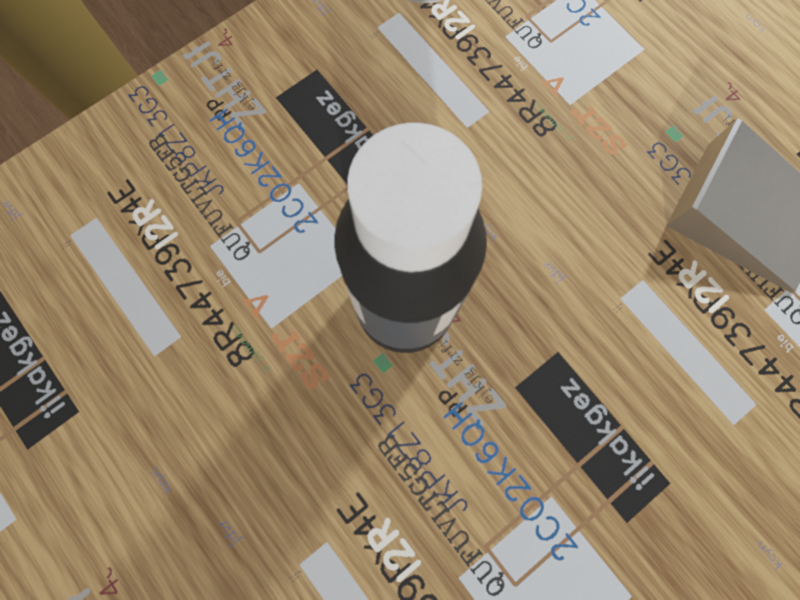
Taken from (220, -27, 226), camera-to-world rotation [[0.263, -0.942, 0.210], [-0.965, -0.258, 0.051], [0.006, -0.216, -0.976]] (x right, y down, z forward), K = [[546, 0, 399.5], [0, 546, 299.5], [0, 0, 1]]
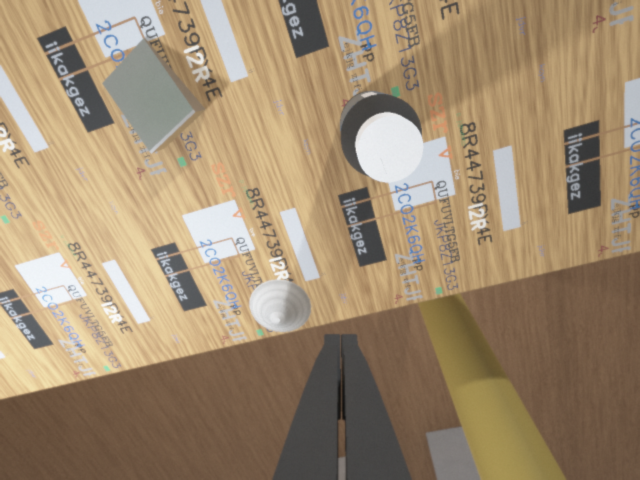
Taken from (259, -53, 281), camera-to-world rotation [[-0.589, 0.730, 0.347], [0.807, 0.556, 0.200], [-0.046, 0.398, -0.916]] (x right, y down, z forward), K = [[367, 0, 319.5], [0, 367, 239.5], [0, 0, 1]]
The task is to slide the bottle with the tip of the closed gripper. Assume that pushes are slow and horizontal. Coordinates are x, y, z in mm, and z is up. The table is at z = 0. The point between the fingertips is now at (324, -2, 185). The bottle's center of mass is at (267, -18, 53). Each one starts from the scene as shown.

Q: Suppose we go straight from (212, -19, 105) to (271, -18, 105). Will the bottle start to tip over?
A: Yes

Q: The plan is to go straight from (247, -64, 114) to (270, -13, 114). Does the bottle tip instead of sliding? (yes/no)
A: yes

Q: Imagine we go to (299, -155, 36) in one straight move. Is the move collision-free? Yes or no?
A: Yes
